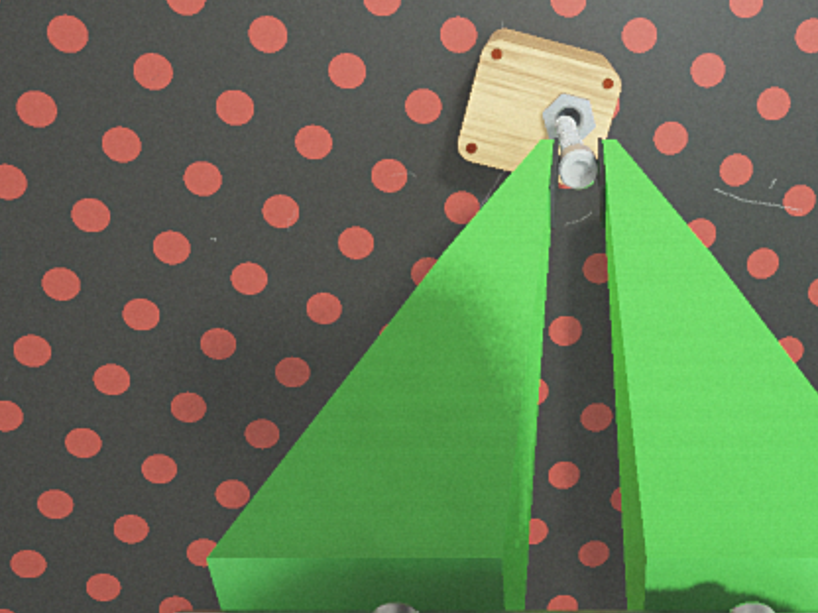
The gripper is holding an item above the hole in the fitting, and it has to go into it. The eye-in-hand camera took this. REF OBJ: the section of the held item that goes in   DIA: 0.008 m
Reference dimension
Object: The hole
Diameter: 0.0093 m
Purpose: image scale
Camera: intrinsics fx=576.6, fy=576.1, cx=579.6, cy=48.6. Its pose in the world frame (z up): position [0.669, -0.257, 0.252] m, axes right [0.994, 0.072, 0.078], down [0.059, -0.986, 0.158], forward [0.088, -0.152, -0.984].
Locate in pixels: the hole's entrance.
(569, 120)
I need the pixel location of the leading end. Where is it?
(564, 125)
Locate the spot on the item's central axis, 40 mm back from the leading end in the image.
(577, 166)
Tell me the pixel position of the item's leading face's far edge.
(566, 135)
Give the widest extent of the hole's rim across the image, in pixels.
24 px
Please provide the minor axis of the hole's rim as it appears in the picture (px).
23 px
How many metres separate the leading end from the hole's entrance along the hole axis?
Hard to tell at this size: roughly 0.0030 to 0.0260 m. A closer look would settle it.
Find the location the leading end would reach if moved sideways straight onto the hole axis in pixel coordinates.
(570, 125)
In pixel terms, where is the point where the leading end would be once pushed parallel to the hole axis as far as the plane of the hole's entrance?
(563, 120)
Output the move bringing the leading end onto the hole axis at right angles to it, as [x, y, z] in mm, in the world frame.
[2.1, 0.2, 0.0]
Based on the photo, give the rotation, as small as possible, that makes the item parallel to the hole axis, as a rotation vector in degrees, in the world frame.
[-1, -3, 0]
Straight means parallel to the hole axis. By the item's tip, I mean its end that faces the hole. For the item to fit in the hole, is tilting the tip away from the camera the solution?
Yes
